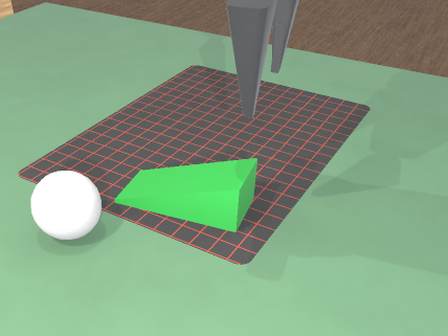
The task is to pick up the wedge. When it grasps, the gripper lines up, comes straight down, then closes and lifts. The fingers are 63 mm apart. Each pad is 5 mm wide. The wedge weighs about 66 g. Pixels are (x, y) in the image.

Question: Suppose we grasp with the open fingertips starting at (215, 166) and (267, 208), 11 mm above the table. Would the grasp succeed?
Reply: No.
